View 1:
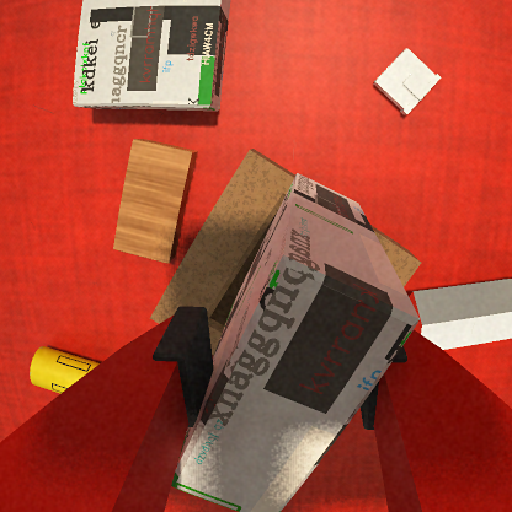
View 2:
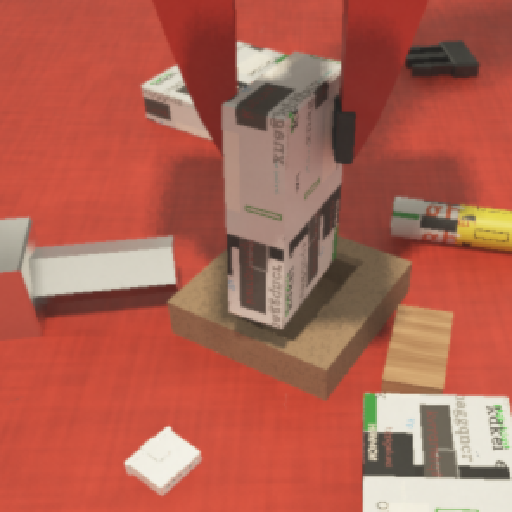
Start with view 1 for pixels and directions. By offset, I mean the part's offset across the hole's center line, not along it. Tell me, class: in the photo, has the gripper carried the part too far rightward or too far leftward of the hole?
It has carried it too far rightward.
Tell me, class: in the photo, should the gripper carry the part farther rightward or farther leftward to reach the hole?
It should carry it farther leftward.
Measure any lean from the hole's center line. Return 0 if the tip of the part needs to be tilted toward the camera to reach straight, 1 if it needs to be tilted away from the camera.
1
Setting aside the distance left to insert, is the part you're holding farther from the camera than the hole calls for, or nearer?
Nearer
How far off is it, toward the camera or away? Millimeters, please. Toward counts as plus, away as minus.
+12 mm
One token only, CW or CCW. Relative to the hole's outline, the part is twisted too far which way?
CCW
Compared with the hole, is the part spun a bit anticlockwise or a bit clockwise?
anticlockwise
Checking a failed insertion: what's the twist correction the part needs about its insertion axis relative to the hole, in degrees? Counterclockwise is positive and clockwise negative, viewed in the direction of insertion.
-7.0°
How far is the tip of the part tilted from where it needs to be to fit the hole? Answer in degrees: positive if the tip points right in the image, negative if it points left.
+2.7°
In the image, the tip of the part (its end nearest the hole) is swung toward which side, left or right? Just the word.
right
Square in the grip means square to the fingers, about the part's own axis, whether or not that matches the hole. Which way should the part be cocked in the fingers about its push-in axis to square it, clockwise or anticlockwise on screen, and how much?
anticlockwise, 26.4°
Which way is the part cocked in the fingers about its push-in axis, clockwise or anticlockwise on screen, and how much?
clockwise, 26.4°
